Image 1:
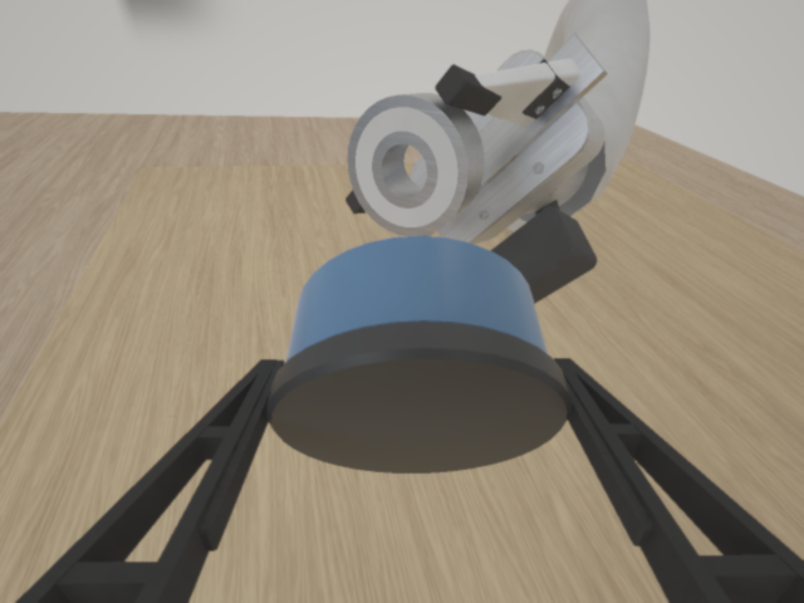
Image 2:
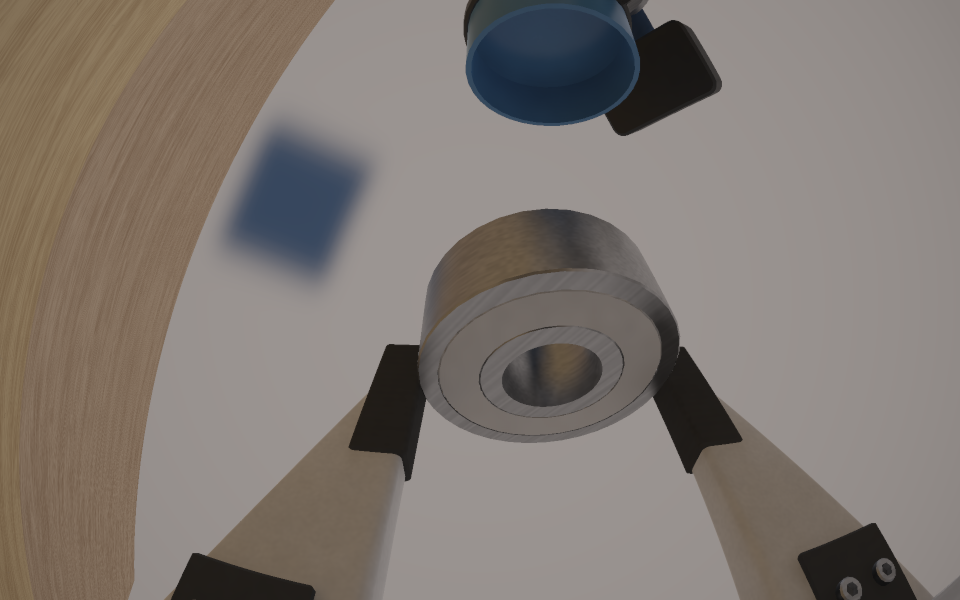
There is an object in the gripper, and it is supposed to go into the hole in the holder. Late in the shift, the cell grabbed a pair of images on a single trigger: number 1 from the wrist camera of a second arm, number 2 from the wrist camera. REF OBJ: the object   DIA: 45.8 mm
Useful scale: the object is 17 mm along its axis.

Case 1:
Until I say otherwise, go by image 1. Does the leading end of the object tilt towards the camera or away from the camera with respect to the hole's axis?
Towards
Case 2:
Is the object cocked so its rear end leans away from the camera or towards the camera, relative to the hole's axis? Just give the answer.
Away
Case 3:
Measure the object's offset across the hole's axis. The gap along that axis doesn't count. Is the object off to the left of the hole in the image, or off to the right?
It's off to the left.
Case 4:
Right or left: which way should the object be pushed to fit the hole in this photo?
It should be pushed to the right.
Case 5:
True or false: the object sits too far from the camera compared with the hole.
True
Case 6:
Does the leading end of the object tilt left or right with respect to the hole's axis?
Left
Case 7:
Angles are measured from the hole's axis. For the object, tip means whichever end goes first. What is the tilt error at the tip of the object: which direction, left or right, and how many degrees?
Left, 28°
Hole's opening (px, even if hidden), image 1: (414, 323)
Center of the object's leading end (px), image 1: (403, 171)
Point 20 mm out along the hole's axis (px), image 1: (412, 257)
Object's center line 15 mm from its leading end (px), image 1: (422, 163)
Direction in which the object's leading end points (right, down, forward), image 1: [-0.46, 0.45, -0.76]
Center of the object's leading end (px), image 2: (540, 311)
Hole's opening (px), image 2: (553, 73)
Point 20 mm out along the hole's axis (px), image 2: (559, 125)
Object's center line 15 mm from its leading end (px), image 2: (551, 369)
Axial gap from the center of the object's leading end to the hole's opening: 69.0 mm
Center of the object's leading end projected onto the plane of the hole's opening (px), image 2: (529, 63)
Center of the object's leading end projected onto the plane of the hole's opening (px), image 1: (406, 342)
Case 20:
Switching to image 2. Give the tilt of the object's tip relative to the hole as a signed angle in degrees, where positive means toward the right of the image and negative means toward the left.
-8°
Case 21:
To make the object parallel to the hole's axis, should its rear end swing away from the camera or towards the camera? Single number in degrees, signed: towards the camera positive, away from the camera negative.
-34
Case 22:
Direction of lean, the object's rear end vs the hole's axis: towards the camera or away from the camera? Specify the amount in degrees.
Towards, 34°
